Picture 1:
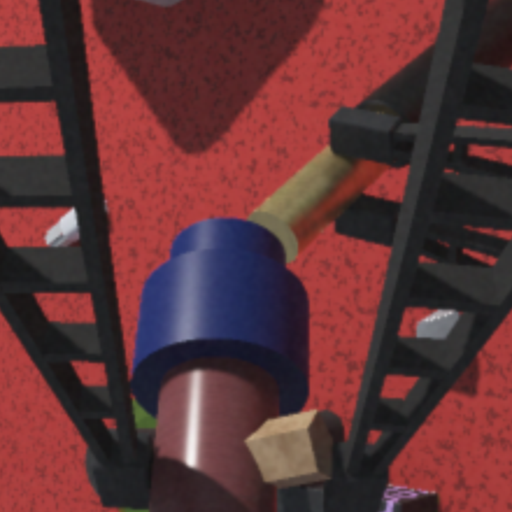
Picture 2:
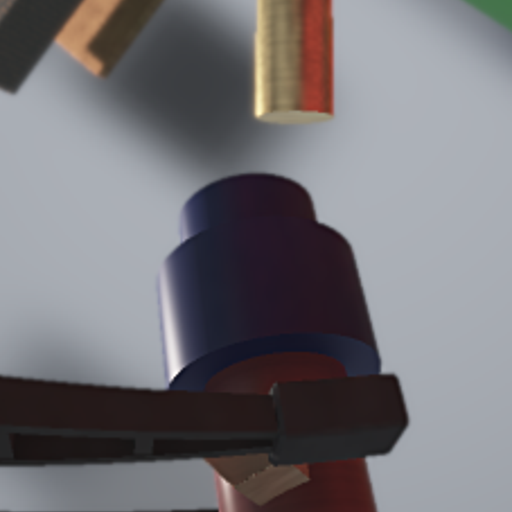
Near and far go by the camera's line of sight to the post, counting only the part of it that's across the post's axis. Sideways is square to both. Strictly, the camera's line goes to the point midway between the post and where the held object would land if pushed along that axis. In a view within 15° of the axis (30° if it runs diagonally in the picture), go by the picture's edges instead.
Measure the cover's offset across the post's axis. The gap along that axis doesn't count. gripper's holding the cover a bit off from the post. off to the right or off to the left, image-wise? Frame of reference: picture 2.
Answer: to the left
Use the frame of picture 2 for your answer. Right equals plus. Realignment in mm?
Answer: 7.8 mm
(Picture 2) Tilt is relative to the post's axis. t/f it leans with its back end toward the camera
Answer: true
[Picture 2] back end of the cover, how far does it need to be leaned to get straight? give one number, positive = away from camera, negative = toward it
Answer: +33°
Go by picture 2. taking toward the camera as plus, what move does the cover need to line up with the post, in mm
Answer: -2.2 mm
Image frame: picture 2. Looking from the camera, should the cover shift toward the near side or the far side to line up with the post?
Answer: Far side
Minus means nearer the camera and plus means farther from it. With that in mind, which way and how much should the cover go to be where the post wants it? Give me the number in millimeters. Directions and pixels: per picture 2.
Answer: +2.2 mm
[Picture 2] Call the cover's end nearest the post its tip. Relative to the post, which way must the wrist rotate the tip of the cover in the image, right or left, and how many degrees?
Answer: Right, 9 degrees
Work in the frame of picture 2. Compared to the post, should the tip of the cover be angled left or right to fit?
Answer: Right.
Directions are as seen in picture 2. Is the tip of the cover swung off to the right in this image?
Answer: No.
